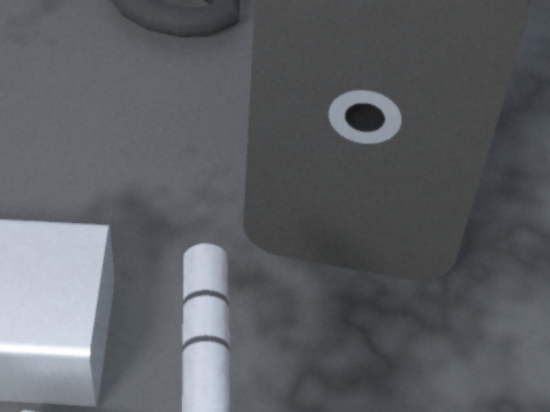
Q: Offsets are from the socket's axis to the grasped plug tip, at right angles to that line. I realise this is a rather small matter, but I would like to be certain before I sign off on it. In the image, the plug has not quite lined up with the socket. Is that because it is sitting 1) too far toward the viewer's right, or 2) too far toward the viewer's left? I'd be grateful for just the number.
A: 2
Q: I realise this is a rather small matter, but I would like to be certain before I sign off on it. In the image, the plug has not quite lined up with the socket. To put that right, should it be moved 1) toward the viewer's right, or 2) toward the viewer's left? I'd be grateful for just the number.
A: 1
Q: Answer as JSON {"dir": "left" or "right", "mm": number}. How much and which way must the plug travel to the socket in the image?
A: {"dir": "right", "mm": 19.0}
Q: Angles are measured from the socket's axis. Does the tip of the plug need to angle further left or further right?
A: Further right
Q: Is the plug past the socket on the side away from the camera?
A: No
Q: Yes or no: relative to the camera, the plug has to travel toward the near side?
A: No
